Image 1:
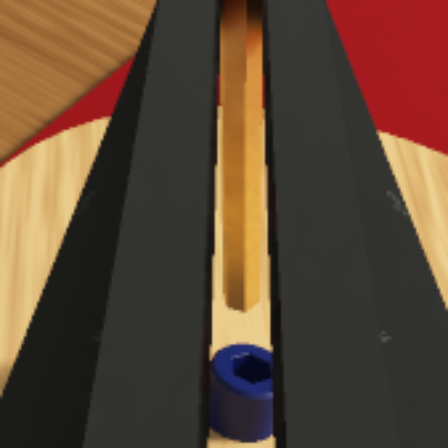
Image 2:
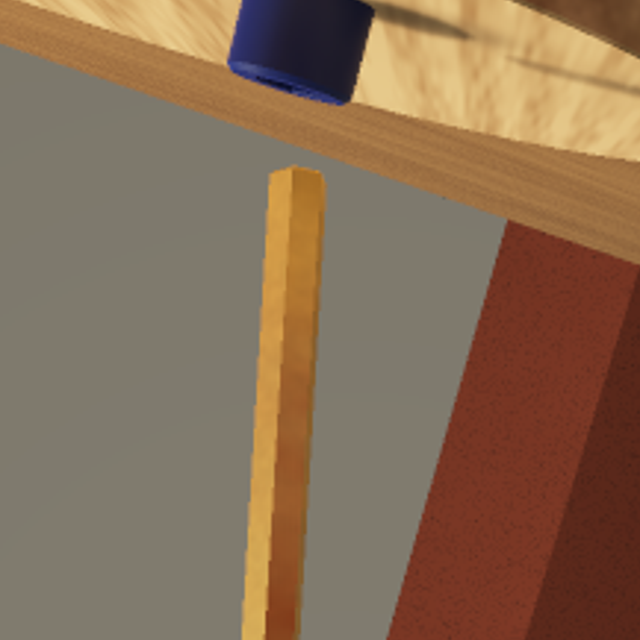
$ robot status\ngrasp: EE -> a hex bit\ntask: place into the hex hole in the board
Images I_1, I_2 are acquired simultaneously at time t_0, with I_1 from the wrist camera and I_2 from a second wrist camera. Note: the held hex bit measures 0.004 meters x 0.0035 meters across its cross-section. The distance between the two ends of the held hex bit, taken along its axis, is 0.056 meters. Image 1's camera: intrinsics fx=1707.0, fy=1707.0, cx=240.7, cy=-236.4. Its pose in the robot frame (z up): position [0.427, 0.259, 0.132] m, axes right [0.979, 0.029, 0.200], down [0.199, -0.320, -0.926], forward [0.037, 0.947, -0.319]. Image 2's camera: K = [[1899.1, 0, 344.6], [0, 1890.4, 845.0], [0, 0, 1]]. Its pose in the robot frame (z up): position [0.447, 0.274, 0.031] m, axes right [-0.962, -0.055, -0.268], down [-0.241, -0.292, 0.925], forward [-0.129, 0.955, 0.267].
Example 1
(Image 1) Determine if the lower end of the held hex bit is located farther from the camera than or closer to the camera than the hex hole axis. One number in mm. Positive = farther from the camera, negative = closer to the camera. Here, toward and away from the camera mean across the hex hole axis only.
4.3

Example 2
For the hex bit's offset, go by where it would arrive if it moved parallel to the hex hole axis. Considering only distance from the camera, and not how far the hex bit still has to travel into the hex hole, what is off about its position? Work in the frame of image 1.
It is too far from the camera

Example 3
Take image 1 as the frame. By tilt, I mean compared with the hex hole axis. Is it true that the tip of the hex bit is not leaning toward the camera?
Yes

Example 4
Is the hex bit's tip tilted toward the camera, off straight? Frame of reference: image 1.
No.

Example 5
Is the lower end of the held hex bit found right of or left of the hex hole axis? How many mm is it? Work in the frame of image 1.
2.7 mm left

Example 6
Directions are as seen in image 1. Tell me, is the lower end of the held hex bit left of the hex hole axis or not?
yes
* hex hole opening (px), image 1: (251, 367)
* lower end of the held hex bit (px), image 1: (241, 297)
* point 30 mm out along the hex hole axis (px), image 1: (313, 114)
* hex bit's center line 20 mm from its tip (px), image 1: (241, 173)
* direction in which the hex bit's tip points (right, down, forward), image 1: [0.00, 0.79, 0.61]
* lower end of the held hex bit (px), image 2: (298, 176)
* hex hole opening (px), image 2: (288, 87)
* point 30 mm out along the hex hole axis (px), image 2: (173, 541)
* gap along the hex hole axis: 4.7 mm
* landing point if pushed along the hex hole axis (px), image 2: (317, 103)
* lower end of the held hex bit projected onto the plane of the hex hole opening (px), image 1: (232, 335)

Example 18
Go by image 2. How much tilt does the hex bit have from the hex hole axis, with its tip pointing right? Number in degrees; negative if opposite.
-11

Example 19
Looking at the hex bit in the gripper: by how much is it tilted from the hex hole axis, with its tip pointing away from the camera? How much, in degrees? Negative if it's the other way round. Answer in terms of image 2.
19
